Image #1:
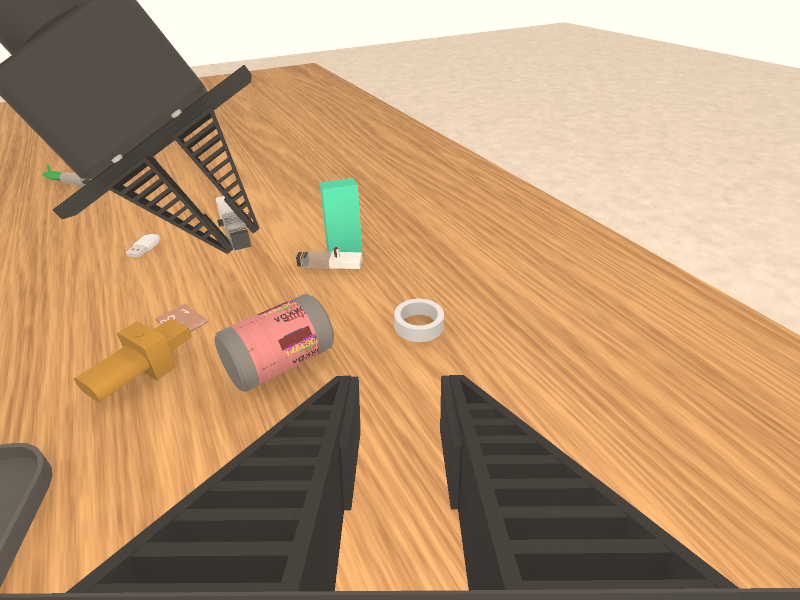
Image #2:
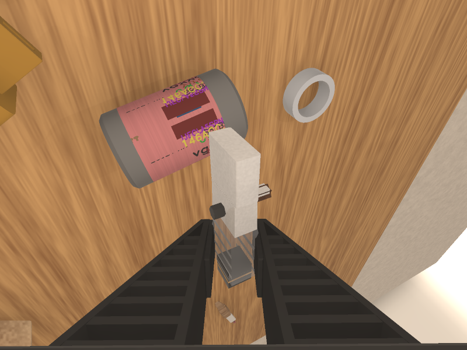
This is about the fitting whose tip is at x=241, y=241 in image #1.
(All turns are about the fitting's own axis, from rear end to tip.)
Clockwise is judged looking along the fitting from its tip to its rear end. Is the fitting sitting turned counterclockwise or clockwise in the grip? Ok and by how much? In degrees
27 degrees clockwise
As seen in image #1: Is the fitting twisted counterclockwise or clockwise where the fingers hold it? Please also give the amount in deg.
27 degrees clockwise
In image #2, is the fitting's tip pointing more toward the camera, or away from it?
Away
